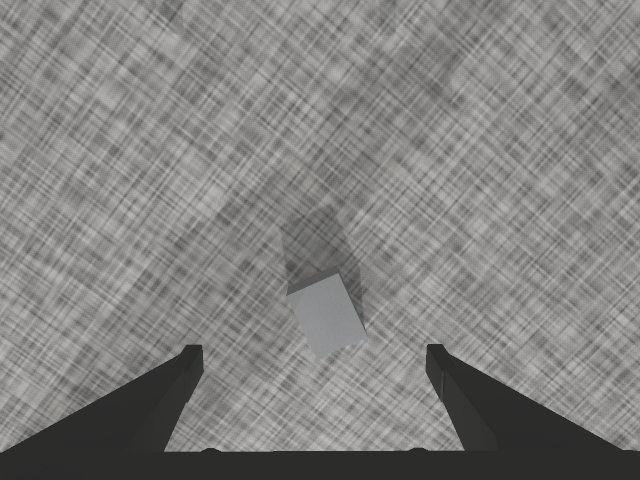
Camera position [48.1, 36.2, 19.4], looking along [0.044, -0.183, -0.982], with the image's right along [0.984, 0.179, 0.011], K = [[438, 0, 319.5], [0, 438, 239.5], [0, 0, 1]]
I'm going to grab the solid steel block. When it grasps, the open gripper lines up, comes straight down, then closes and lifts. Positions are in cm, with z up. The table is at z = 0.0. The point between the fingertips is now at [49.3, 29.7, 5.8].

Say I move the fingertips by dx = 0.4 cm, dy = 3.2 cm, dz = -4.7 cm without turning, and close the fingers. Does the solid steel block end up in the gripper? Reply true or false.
false

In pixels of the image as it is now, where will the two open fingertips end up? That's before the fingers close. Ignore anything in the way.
[251, 241] and [424, 241]

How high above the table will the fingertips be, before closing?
1.0 cm

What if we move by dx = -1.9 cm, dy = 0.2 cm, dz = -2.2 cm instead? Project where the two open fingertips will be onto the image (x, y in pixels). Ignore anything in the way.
[170, 318] and [365, 318]
